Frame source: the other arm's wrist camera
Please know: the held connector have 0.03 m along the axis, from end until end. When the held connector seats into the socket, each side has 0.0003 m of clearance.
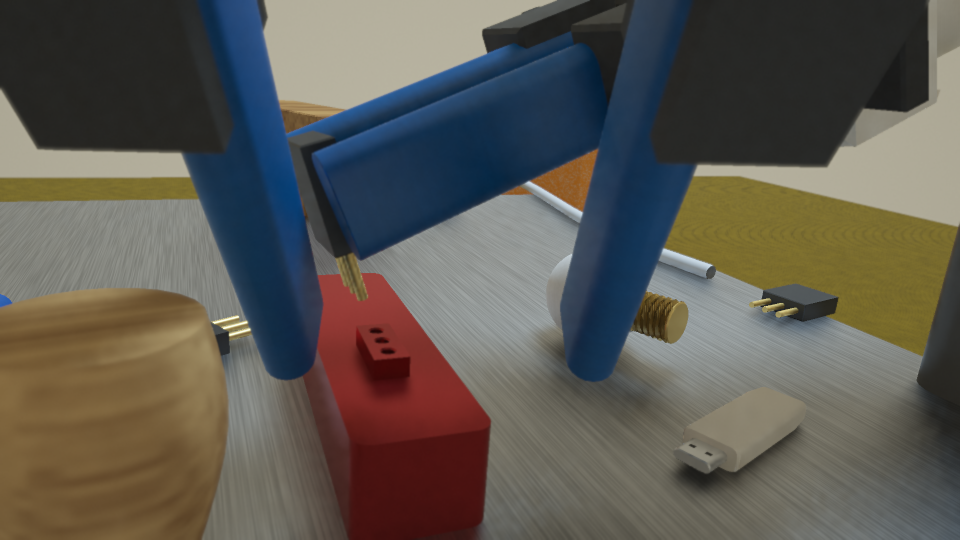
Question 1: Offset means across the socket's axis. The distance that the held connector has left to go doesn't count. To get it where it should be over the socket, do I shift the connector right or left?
right

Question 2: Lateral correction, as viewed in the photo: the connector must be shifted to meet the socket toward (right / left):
Right

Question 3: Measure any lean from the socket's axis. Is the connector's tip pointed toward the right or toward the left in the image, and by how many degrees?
Toward the right, 17°

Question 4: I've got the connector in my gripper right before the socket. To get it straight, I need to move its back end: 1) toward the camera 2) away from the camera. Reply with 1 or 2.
2

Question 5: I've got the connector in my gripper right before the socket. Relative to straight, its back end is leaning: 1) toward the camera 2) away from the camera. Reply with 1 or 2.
1

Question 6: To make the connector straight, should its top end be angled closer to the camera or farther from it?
It should be angled farther from the camera.

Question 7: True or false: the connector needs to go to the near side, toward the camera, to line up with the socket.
True

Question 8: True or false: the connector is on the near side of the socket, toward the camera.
False

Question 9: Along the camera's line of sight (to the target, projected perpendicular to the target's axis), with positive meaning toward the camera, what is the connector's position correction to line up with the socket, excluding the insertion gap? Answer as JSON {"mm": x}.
{"mm": 2.0}

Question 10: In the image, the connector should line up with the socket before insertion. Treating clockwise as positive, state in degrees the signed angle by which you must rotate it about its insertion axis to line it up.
+5°
